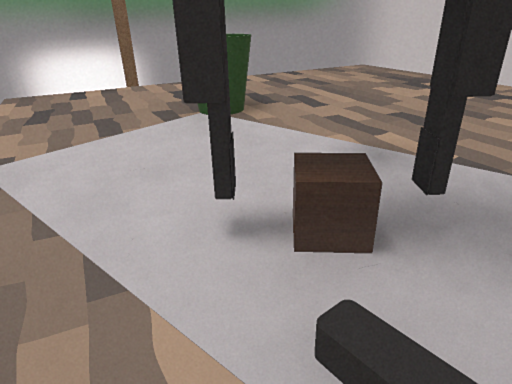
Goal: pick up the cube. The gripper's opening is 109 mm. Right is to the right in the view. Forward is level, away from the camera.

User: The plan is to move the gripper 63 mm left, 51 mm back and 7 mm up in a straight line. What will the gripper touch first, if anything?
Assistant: The cube
